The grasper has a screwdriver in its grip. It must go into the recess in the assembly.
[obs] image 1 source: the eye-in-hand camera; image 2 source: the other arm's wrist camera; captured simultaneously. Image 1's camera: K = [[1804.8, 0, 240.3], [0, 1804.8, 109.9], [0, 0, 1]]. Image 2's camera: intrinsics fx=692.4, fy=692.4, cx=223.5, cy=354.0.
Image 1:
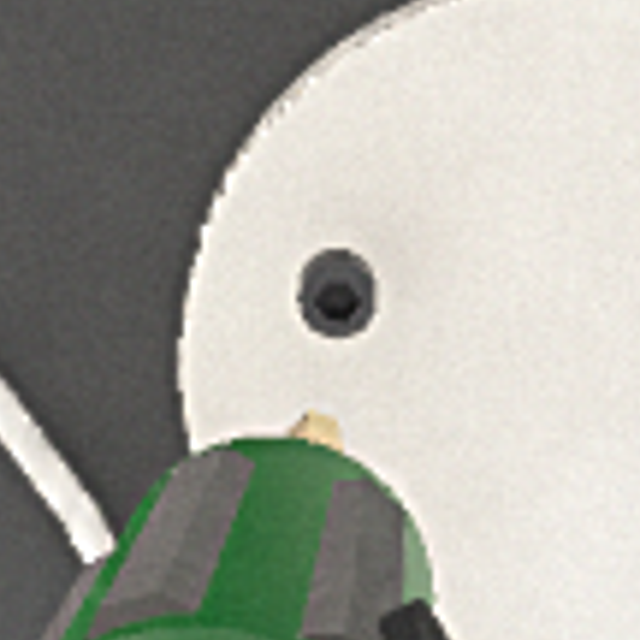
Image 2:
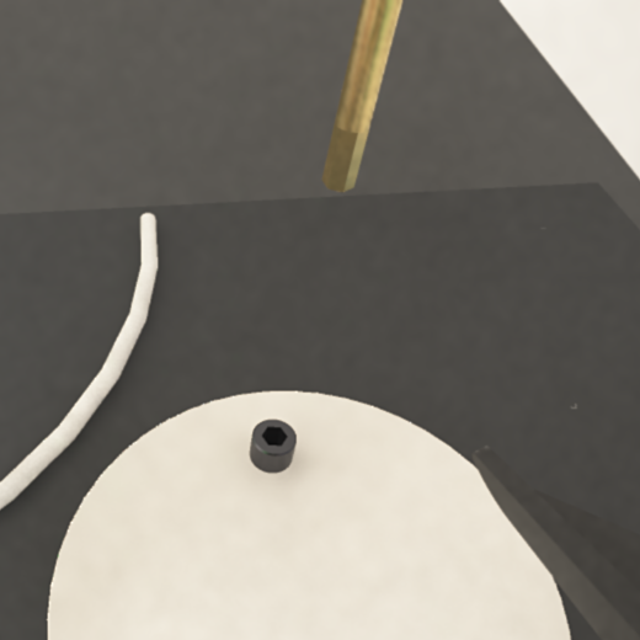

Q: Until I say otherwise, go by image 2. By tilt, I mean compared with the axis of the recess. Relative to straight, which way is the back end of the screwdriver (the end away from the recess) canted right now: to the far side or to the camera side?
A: Far side

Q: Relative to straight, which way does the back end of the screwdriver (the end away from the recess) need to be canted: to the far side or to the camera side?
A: Camera side

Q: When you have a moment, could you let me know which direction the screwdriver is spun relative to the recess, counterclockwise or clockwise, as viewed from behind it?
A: Clockwise

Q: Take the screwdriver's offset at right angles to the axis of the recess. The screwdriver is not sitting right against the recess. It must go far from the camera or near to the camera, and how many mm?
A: Near to the camera, by 5.9 mm.

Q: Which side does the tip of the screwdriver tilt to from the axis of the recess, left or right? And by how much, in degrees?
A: Left, 1.7°

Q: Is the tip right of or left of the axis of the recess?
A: Right

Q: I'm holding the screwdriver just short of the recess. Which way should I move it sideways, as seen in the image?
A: Left.
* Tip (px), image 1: [316, 436]
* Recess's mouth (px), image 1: [337, 301]
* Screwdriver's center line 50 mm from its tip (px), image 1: [261, 635]
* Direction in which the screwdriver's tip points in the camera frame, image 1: [0.11, -0.07, 0.99]
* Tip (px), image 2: [337, 185]
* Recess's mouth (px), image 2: [274, 436]
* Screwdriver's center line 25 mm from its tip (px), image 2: [377, 19]
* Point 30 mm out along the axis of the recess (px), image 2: [292, 344]
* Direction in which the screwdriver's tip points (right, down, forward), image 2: [-0.11, 0.74, 0.66]
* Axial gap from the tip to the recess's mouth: 62.1 mm
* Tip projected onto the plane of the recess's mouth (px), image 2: [288, 417]
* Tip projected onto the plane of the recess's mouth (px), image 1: [316, 257]

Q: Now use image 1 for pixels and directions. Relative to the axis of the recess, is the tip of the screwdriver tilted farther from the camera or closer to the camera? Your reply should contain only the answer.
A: Farther
